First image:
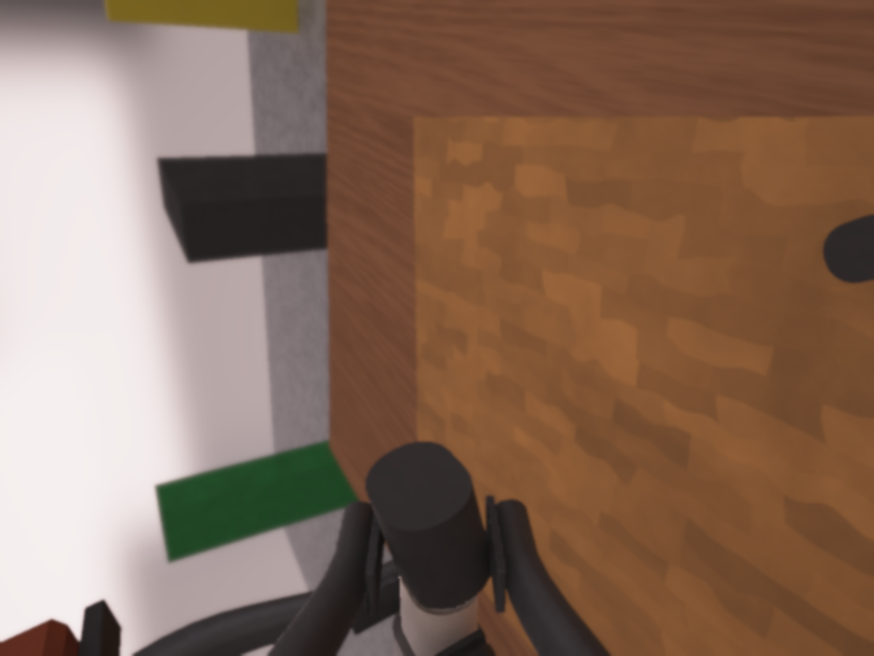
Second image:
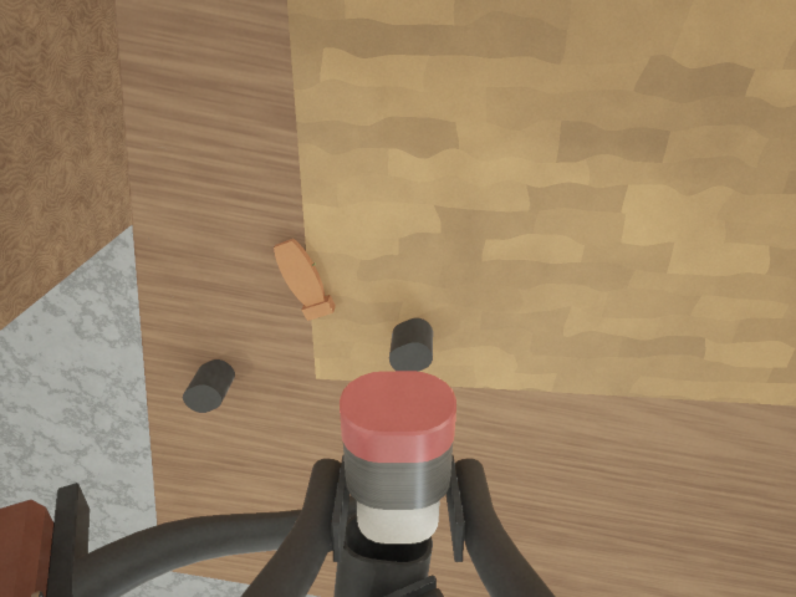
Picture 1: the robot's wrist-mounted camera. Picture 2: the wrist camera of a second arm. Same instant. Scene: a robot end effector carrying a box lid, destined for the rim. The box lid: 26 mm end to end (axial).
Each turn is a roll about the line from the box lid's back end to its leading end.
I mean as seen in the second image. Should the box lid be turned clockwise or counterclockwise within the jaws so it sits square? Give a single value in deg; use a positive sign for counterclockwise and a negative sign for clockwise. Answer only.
29
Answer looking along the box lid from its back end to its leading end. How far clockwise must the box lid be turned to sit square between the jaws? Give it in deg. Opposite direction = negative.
29
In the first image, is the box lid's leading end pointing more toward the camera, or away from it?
away
